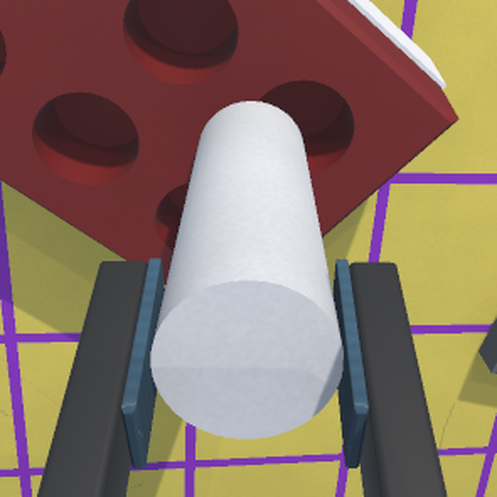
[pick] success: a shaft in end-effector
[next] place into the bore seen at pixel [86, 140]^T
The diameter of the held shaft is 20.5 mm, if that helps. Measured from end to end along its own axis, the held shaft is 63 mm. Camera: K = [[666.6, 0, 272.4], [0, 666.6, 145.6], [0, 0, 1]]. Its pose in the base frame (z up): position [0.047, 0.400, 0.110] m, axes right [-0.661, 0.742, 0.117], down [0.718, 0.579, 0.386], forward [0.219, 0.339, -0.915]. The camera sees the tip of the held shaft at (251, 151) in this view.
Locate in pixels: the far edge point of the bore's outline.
(78, 183)
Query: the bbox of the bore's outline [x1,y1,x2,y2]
[32, 92, 139, 184]
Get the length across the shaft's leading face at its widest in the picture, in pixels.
105 px
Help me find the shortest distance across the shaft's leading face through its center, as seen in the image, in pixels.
98 px
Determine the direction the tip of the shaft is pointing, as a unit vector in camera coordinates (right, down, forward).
[-0.02, -0.35, 0.94]
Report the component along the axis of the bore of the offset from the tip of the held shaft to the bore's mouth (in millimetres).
3.4 mm
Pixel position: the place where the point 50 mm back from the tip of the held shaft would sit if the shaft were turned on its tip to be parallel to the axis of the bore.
(247, 344)
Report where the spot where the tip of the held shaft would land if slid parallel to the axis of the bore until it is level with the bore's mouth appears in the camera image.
(251, 143)
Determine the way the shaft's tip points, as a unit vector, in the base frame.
[-0.03, 0.10, -0.99]
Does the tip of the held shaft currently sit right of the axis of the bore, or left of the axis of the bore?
Right
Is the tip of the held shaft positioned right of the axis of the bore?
Yes
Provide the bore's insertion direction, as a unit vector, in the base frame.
[-0.15, 0.00, -0.99]
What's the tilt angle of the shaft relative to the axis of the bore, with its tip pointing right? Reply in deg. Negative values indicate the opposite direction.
2
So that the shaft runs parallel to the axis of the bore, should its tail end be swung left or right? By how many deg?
Right, 2 degrees
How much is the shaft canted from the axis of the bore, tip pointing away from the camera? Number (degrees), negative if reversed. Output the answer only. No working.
8
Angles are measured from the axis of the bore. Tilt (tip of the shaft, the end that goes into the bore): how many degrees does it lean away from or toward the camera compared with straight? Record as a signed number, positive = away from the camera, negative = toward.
8°
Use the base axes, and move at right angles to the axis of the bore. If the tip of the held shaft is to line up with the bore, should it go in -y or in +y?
-y
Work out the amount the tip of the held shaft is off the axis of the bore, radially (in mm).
32.6 mm
